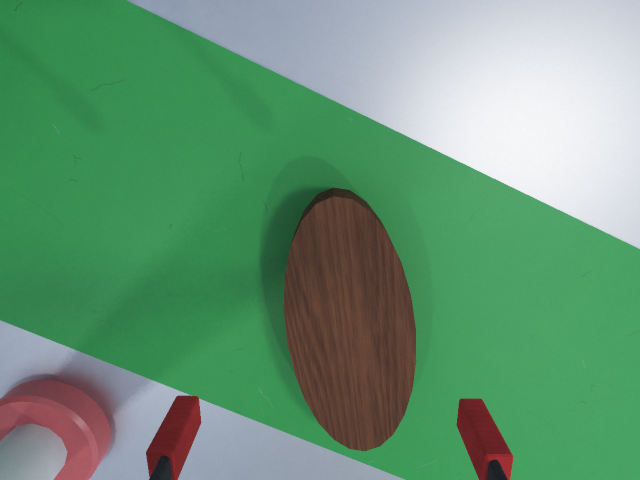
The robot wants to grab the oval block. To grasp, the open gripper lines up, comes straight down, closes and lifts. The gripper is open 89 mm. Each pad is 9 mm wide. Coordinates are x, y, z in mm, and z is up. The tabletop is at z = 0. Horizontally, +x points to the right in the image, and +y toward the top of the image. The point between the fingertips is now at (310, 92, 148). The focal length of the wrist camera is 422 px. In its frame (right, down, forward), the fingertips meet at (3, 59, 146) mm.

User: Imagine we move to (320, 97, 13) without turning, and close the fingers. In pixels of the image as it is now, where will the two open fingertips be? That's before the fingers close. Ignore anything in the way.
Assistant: (275, 265) and (412, 265)

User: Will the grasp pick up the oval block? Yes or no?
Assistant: Yes
